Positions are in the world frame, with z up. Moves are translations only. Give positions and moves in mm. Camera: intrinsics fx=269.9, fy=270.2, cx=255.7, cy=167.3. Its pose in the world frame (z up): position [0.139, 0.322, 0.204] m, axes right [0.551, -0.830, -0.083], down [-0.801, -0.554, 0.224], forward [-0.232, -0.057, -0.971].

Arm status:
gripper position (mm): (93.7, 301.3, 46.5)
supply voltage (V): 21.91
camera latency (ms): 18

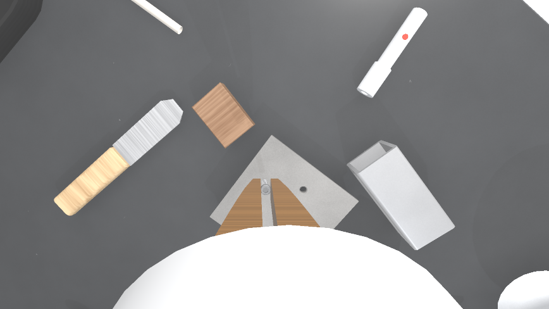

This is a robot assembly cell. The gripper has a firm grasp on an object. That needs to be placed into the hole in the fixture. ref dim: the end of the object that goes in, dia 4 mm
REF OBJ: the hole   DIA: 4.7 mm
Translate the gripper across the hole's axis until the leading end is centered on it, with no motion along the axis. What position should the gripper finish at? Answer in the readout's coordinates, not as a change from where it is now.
(103.1, 274.6, 46.5)
